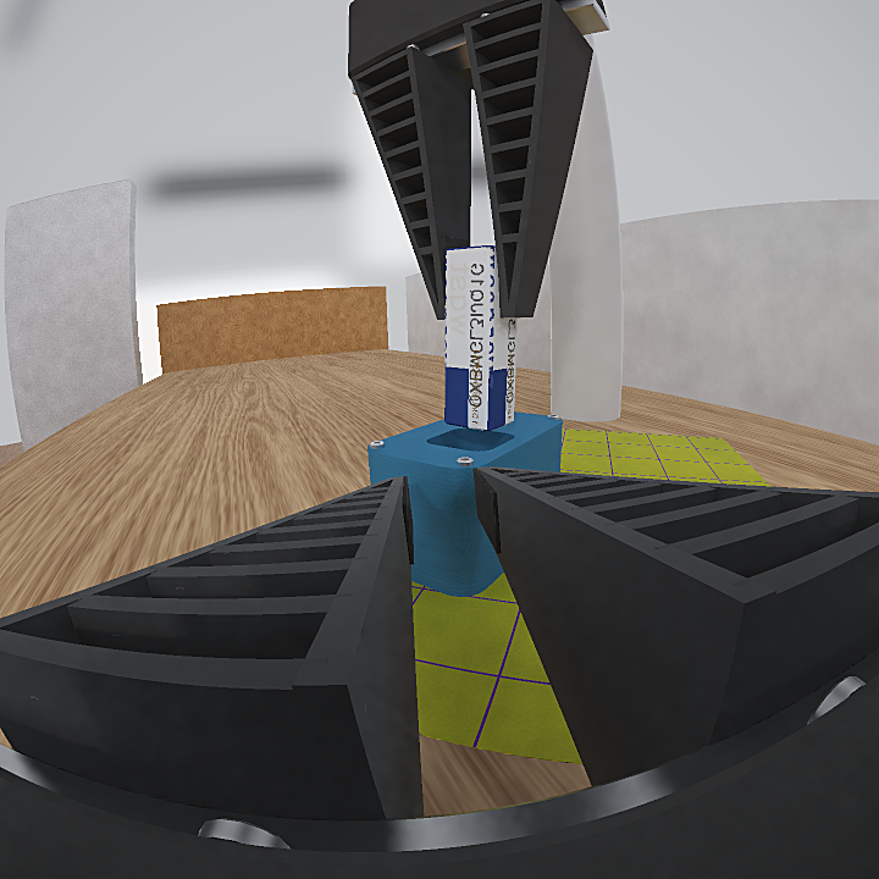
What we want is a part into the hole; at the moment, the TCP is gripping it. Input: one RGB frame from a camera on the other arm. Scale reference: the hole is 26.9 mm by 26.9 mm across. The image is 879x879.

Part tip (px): [479, 422]
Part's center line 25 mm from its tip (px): [481, 354]
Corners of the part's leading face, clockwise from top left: [444, 423], [472, 415], [513, 422], [488, 431]
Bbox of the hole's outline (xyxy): [419, 426, 520, 453]
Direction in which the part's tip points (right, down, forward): [0.00, 0.96, 0.27]
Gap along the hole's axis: 5.5 mm
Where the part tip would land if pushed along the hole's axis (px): [479, 437]
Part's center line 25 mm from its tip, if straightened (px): [478, 354]

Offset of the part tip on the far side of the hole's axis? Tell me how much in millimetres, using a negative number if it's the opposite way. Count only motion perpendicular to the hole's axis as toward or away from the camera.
1.9

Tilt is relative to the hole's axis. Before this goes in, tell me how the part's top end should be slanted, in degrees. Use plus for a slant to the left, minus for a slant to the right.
+2°

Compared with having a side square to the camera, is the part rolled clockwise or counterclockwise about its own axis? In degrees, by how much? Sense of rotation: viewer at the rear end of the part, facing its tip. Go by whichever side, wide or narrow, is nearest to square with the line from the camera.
32° clockwise

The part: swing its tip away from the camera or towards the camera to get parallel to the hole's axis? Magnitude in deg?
0°

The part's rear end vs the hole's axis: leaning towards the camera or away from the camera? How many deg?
0°
